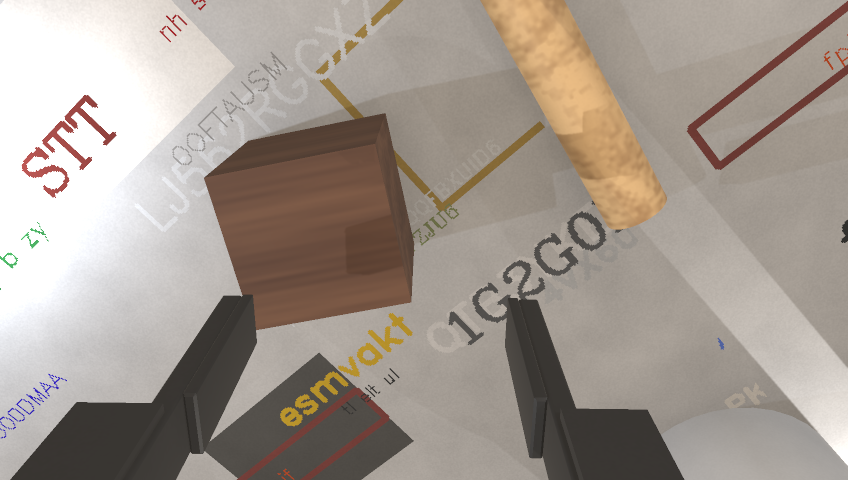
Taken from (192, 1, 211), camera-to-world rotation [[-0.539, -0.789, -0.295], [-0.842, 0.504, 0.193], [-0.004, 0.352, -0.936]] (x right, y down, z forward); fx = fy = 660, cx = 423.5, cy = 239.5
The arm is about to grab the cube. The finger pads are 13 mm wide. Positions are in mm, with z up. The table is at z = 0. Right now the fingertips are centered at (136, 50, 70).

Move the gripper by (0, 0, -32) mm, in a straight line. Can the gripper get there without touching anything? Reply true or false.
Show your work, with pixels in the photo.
Path of the gripper's tip: (380, 320) to (388, 267)
Height above the table: 70 mm to 38 mm
After 25 mm, a finger hits the cube at (271, 297).
Answer: false

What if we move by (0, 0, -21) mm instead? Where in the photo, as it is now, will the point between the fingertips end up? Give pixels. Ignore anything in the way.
(385, 284)

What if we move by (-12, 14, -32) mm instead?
(371, 321)
